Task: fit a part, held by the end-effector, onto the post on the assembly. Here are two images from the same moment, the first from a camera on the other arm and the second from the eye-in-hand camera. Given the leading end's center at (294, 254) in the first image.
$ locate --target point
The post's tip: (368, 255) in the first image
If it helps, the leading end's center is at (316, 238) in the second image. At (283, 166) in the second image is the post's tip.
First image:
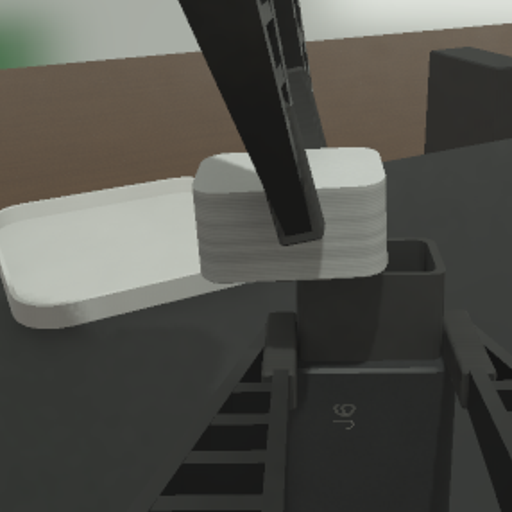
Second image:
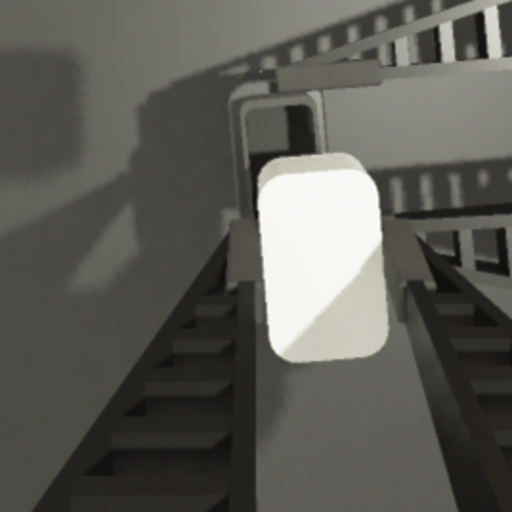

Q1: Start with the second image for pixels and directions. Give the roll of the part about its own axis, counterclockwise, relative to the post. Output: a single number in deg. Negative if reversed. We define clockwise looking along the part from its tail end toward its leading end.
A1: 0

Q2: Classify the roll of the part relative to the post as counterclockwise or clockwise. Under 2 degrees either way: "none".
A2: none

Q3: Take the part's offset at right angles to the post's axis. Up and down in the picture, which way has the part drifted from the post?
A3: Down

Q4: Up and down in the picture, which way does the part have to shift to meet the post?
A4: Up

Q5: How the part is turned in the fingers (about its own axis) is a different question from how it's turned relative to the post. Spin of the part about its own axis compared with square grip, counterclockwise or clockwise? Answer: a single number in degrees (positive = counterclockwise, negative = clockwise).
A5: 5

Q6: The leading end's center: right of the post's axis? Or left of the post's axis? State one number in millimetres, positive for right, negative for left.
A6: 6.1

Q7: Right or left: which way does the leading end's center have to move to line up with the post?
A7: left

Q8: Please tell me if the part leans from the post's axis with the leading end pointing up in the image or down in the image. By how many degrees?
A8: 2 degrees up

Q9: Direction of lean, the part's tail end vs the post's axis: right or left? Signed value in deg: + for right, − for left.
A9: 0
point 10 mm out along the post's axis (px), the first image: (369, 205)
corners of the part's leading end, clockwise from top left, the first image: (211, 234), (378, 226), (390, 277), (197, 285)
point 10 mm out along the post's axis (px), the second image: (285, 175)
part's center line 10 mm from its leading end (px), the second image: (320, 255)
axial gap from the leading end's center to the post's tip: 2.9 mm
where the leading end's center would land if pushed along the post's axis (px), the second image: (315, 235)
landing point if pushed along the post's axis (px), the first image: (294, 268)

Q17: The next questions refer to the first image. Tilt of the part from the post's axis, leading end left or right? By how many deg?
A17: 2 degrees right

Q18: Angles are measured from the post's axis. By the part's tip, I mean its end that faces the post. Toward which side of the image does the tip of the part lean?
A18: Right
